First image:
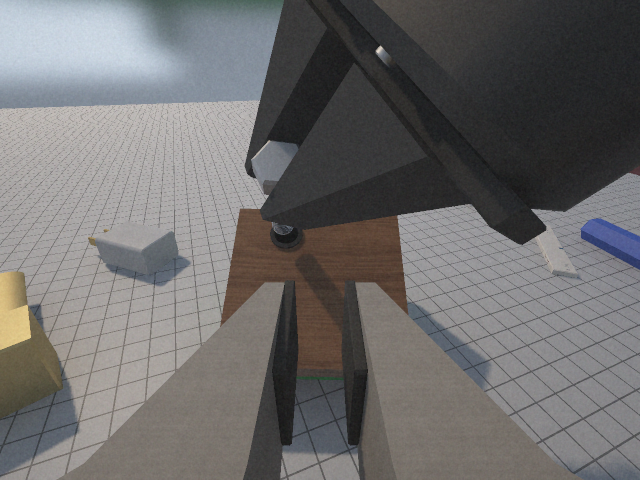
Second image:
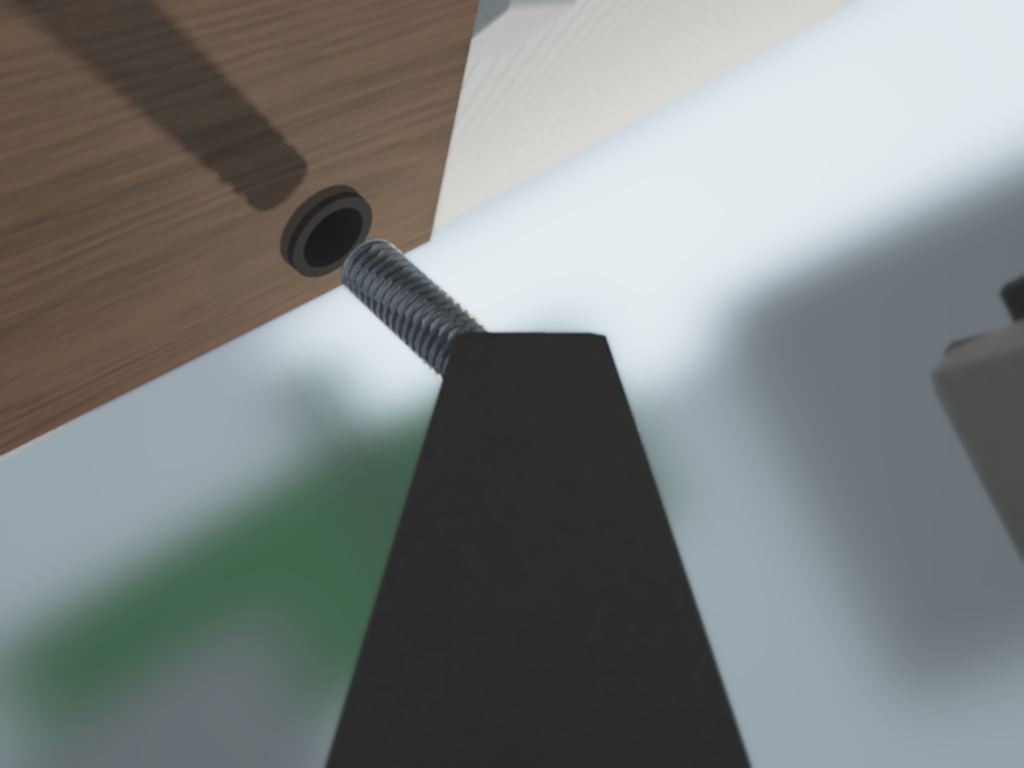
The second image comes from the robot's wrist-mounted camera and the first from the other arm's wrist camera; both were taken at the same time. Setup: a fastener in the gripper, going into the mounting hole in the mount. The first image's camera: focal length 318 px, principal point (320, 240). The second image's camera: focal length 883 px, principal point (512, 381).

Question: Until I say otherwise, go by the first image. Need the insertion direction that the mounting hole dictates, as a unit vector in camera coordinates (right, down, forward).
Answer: [-0.01, 0.47, 0.88]
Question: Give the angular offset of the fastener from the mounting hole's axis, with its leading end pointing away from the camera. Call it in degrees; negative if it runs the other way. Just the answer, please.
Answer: 10
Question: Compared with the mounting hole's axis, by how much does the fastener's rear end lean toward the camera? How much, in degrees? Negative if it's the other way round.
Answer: 10
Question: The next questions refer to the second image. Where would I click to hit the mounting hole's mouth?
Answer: (333, 238)
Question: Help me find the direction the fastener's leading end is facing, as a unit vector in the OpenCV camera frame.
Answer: [-0.65, -0.59, 0.48]
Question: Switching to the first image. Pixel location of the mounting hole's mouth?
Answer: (286, 233)
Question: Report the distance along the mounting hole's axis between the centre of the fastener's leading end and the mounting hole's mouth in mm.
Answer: 6.8 mm
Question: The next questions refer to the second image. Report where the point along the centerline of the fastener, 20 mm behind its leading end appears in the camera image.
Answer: (446, 337)
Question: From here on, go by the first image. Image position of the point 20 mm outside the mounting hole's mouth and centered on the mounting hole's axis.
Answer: (282, 209)
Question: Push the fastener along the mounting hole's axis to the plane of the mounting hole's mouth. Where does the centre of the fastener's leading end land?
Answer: (284, 232)
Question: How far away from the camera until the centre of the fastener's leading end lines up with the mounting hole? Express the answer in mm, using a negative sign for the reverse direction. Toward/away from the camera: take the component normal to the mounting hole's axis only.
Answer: -0.5
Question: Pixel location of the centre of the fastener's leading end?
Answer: (283, 225)
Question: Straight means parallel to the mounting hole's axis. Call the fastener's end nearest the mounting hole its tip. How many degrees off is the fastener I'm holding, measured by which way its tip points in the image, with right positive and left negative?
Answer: -3°
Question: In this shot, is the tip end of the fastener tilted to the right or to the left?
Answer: It's tilted to the left.
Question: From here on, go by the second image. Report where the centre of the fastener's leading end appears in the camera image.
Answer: (366, 263)
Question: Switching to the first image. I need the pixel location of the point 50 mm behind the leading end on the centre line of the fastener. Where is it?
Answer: (280, 164)
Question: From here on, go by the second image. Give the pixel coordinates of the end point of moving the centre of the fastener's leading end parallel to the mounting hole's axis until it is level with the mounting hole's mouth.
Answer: (338, 237)
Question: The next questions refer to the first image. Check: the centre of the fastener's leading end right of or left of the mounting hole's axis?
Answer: left
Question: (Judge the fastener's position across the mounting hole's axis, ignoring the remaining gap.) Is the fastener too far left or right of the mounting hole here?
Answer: left
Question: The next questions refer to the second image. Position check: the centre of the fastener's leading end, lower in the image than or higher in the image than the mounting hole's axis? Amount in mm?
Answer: higher, 0.6 mm
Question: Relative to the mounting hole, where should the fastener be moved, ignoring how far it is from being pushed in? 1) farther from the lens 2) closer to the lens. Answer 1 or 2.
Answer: 2
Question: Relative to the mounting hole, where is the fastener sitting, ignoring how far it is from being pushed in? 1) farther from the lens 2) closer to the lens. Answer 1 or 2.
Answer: 1
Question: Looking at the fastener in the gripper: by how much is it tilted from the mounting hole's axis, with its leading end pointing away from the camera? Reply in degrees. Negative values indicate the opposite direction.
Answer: 10
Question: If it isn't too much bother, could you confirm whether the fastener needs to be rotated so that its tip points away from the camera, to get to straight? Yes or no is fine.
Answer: No
